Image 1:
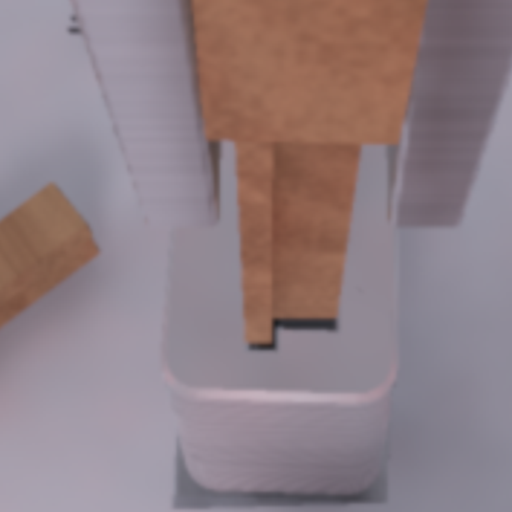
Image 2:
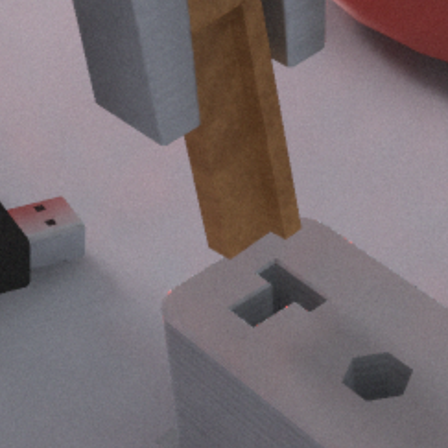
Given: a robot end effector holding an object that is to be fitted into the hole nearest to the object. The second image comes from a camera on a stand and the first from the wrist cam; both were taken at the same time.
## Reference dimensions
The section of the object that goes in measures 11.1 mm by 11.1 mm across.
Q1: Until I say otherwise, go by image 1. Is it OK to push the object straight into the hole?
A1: No. Swing the object's back end 6° away from the viewer, pivoting on its tip. Roll it 2° clockwise, as seen from its back end. Move the object 4.6 mm away from the viewer. Then slide it straight in.
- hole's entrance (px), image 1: (293, 310)
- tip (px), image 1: (291, 300)
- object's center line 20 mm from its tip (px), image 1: (295, 207)
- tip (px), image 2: (247, 236)
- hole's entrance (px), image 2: (271, 297)
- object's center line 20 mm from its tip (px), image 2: (225, 123)
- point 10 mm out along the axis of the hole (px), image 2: (268, 246)
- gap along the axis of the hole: 9.2 mm
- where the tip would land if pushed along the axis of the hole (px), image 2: (251, 282)
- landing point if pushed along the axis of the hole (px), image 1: (292, 341)
